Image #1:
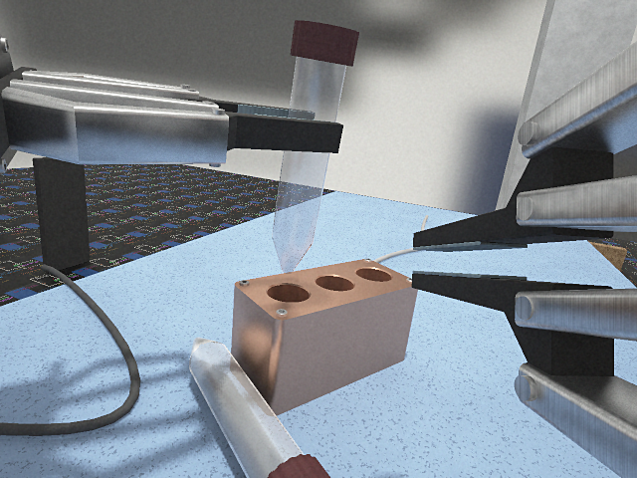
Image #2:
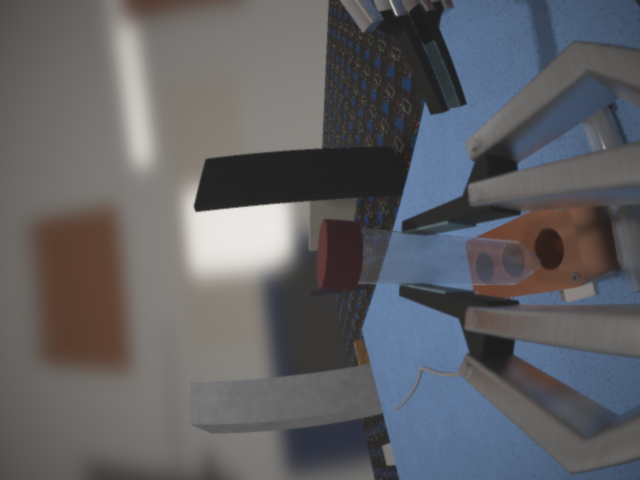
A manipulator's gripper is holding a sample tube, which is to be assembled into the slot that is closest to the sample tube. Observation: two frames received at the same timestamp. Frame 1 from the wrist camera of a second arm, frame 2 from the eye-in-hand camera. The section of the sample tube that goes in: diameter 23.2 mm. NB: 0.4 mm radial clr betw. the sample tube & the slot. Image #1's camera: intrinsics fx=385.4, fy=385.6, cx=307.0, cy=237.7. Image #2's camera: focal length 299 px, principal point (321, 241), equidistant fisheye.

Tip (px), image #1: (287, 271)
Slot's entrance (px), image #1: (288, 292)
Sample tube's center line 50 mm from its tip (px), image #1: (300, 188)
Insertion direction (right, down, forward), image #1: [-0.10, 0.95, 0.29]
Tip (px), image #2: (537, 263)
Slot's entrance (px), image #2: (548, 249)
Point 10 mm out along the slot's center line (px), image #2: (538, 251)
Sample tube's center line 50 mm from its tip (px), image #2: (473, 261)
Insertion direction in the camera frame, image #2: [0.99, -0.10, 0.14]
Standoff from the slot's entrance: 0.98 cm
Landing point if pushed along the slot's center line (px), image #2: (547, 261)
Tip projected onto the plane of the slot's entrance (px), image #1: (285, 286)
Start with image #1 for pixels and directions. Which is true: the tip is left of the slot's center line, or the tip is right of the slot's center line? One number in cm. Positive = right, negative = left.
-0.18
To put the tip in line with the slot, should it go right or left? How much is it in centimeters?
Right, 0.18 cm
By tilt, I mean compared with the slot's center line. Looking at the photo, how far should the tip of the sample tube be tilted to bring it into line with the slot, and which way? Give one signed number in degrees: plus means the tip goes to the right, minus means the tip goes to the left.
4°
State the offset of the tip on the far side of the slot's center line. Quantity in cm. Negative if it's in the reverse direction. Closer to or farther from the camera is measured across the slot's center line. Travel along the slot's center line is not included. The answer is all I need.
+0.70
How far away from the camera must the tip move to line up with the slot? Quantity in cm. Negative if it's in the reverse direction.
-0.70
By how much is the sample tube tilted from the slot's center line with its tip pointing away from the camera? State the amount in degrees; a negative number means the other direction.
+8
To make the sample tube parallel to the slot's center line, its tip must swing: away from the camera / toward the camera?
Toward
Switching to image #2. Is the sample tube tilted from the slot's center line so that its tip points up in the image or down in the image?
Down
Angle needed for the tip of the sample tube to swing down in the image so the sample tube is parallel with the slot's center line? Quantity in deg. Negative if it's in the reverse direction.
-9
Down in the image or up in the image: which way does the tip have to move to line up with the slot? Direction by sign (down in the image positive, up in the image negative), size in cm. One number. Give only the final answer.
-0.68
